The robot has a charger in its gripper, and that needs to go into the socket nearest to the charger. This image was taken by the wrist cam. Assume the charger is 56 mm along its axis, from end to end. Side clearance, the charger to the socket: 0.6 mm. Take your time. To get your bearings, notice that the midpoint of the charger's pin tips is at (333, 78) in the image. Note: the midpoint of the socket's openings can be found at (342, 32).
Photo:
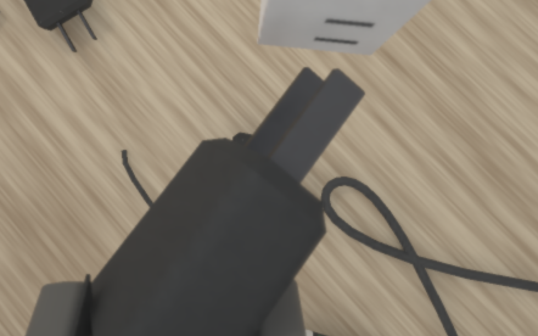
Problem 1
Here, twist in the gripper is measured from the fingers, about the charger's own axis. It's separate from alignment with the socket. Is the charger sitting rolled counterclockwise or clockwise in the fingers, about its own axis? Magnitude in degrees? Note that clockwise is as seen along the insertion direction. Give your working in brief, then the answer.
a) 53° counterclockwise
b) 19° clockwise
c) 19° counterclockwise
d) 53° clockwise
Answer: Across its leading end, its midline runs from (320, 66) to (347, 90)
Square in the fingers, that would run from (318, 66) to (349, 89)
So it's rolled about 19° clockwise
Final answer: b
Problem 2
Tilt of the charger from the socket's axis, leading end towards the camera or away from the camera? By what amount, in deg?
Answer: Away, 6°
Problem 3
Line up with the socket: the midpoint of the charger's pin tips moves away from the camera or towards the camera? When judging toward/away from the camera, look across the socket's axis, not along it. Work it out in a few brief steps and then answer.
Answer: Leading end at (333, 78), socket at (342, 32)
Gap along the axis ≈ 6.7 mm
Pushed straight in, it lands at (336, 39)
Its miss has a component of 7.5 px away from the camera
Scale that way ≈ 1.41 px/mm
Offset = 7.5 / 1.41 = 5.3 mm
Final answer: Towards
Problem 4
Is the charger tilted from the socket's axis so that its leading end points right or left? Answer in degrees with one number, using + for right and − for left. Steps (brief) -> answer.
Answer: Leading end at (333, 78)
30 mm back along its center line: (224, 224)
If it were straight, that would be at (323, 267)
The difference has a component of 100.8 px left
At about 6.35 px/mm, that's 100.8 / 6.35 = 15.9 mm
Its rear end leans asin(15.9 / 30) = 32° that way, so its leading end points right
Final answer: 32
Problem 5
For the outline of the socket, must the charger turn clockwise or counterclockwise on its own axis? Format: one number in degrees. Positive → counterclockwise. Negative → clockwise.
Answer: 19
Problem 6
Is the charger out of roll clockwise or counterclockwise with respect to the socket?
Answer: Clockwise
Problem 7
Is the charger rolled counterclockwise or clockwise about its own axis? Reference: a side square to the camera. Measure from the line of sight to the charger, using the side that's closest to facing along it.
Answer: Clockwise
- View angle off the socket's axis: 76°
